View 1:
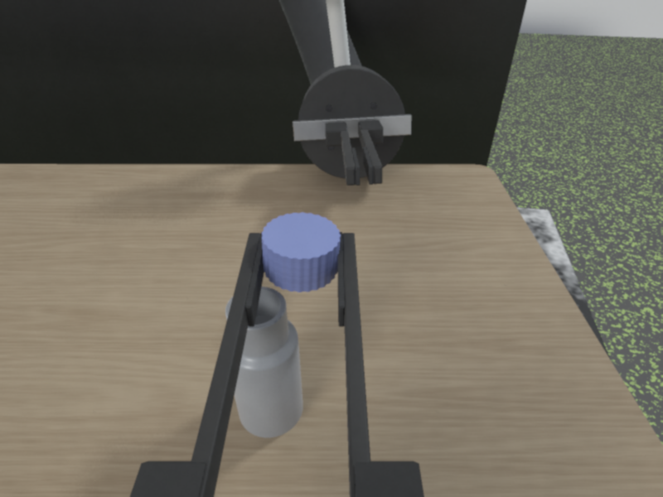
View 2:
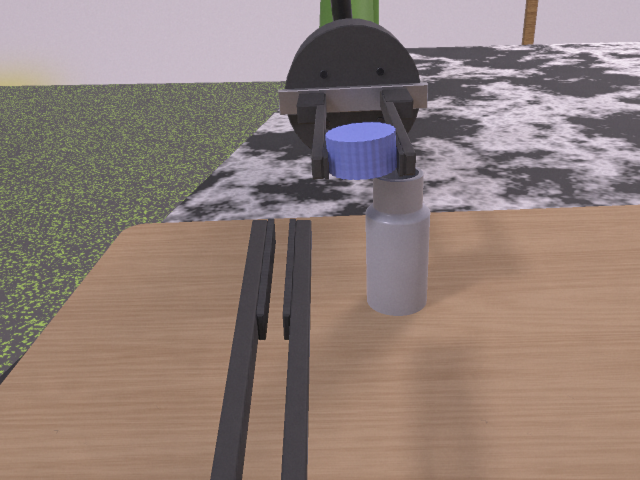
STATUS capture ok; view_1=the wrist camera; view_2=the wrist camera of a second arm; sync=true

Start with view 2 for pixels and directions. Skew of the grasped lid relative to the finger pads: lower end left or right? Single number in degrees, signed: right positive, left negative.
+3

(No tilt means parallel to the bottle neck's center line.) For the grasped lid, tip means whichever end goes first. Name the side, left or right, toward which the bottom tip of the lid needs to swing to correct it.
left

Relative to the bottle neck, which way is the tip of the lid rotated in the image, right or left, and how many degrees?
Right, 3 degrees

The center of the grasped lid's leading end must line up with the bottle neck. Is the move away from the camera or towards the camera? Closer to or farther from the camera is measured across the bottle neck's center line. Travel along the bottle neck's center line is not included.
away

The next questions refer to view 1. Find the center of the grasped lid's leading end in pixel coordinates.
[300, 266]

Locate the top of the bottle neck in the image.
[255, 306]

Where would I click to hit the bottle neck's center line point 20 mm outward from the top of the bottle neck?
[249, 265]

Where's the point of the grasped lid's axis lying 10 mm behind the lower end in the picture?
[301, 246]

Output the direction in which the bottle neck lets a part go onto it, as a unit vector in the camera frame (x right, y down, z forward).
[0.00, 0.79, 0.62]

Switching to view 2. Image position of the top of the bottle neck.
[398, 172]

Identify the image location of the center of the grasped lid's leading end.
[362, 167]

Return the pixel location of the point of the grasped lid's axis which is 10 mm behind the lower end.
[361, 145]

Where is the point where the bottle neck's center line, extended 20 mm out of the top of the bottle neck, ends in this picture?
[398, 129]

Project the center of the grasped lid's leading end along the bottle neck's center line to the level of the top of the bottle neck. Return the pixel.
[363, 184]

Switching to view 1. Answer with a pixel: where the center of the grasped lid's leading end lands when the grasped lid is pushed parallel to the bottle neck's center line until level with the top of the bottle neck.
[301, 281]
